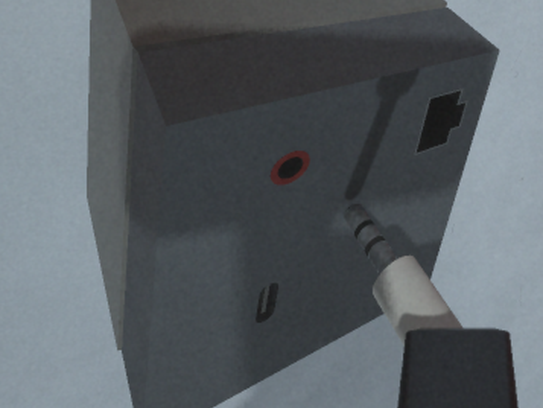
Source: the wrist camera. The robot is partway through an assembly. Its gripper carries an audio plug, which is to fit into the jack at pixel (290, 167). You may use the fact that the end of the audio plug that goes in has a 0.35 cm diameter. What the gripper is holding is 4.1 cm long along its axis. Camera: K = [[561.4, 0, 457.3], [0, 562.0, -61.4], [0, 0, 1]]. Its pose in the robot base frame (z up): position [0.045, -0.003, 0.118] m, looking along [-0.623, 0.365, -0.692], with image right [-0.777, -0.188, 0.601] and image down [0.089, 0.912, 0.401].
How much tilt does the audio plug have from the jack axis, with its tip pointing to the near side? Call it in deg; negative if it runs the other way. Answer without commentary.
0
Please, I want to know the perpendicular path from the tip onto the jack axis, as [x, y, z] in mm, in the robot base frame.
[11.5, -13.4, 0.0]
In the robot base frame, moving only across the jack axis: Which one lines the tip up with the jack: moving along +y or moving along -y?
-y
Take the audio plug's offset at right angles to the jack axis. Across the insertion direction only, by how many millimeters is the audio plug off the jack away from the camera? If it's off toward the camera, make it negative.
+17.1 mm
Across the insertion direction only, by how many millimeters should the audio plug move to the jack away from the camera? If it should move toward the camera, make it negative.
-17.1 mm
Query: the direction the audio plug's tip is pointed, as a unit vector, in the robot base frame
[0.00, 0.00, -1.00]
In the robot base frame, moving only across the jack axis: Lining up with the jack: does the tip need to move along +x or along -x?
+x
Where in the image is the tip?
[351, 209]
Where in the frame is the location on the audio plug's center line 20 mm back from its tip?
[416, 309]
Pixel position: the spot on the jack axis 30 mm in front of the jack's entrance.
[393, 346]
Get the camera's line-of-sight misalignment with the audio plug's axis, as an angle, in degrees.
57°
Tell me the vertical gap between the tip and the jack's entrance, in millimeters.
1.3 mm
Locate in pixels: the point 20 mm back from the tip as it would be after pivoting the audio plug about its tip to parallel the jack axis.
[415, 310]
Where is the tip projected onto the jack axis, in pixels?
[293, 173]
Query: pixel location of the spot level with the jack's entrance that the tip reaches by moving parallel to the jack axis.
[348, 204]
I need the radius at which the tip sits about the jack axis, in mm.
17.7 mm
